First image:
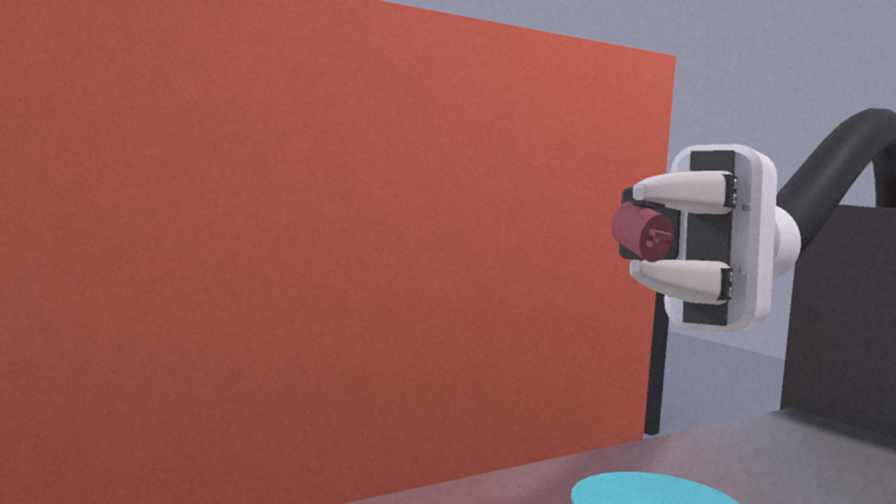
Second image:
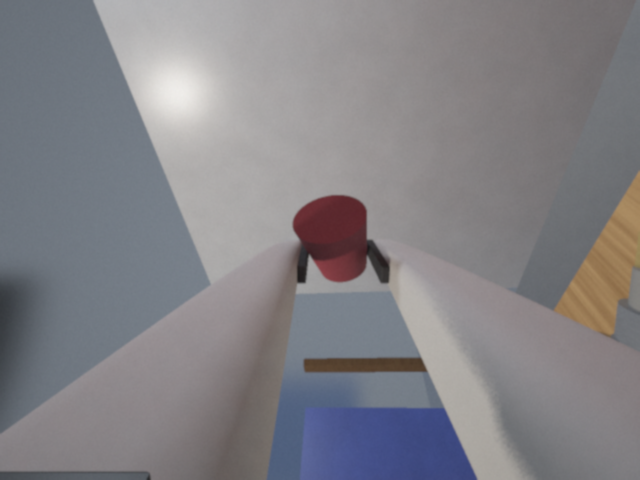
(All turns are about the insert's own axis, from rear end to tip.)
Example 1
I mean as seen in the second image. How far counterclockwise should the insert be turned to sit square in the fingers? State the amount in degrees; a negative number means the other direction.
-11
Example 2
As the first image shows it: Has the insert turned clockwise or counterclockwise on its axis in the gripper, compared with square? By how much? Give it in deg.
Clockwise, 11 deg
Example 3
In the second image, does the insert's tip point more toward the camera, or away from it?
Away
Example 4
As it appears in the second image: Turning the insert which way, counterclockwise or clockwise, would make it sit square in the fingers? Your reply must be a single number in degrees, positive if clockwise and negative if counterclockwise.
11
